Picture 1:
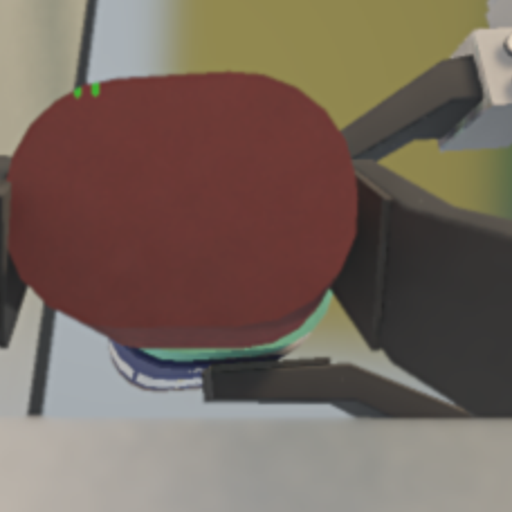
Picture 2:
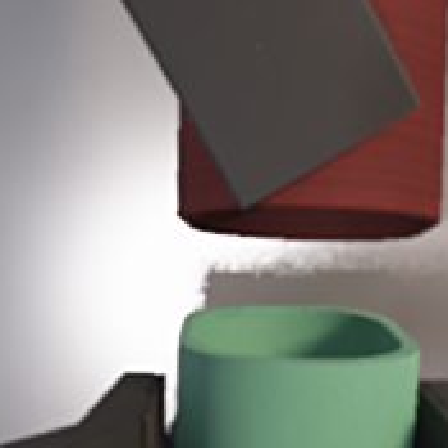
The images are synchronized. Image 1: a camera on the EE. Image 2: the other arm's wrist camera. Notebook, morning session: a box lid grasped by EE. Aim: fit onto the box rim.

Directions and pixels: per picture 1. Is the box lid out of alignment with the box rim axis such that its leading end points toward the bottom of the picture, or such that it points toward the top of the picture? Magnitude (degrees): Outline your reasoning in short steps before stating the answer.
Leading end at (193, 246)
30 mm back along its center line: (176, 197)
If it were straight, that would be at (214, 194)
The difference has a component of 2.0 px toward the bottom of the picture
At about 7.49 px/mm, that's 2.0 / 7.49 = 0.3 mm
Its tail end leans asin(0.3 / 30) = 1° that way, so its leading end points toward the top of the picture
So: up, 1 degree
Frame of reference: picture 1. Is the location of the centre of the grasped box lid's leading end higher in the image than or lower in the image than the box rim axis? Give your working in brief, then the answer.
Leading end at (193, 246), box rim at (220, 267)
Gap along the axis ≈ 12.5 mm
Pushed straight on, it lands at (187, 261)
Its miss has a component of 6.0 px toward the top of the picture
Scale that way ≈ 5.51 px/mm
Offset = 6.0 / 5.51 = 1.1 mm
So: higher
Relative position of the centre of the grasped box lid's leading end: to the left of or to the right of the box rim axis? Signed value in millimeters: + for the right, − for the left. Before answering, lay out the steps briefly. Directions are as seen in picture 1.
Leading end at (193, 246), box rim at (220, 267)
Gap along the axis ≈ 12.5 mm
Pushed straight on, it lands at (187, 261)
Its miss has a component of 33.0 px to the left
Scale that way ≈ 5.52 px/mm
Offset = 33.0 / 5.52 = 6.0 mm
So: -6.0
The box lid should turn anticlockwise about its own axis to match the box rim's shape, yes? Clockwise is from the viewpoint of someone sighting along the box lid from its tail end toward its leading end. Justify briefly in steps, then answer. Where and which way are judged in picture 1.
Across its leading end, its midline runs from (62, 249) to (331, 242)
Matched to the box rim, that would run from (62, 259) to (330, 232)
So it's rolled about 4° clockwise
So: yes
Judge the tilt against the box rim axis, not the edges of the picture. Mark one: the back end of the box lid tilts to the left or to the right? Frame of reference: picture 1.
left
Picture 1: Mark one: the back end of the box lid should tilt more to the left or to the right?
right
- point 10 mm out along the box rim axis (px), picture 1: (228, 255)
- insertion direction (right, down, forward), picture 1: [-0.02, 0.36, 0.93]
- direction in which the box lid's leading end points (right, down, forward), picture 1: [0.14, 0.35, 0.93]
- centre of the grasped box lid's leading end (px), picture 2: (304, 228)
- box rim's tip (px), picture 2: (292, 328)
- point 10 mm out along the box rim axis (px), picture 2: (296, 250)
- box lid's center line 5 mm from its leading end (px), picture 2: (306, 190)
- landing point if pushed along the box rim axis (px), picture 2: (300, 321)
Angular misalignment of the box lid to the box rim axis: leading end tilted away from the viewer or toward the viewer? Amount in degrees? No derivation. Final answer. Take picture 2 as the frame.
toward, 9 degrees
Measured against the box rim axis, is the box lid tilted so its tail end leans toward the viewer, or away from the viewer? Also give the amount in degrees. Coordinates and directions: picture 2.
away, 9 degrees
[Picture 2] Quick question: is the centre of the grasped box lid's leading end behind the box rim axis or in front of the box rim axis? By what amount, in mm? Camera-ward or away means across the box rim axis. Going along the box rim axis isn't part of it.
behind, 6.0 mm
